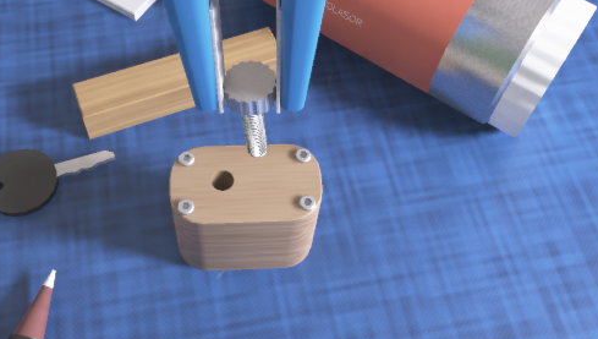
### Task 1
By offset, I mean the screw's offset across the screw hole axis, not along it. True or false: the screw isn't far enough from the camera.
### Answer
True
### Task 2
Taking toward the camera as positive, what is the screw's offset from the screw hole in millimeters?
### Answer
3.2 mm
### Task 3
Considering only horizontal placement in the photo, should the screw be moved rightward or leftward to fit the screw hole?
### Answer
It should be moved leftward.
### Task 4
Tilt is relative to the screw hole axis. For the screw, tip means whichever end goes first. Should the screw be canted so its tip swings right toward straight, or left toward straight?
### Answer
Left
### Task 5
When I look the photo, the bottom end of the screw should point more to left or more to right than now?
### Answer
left
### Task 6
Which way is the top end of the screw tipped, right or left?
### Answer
It's tipped left.
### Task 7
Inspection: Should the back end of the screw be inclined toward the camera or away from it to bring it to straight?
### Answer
The back end should be inclined 4° toward the camera.
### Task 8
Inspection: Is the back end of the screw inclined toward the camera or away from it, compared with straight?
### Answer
The back end is inclined 4° away from the camera.
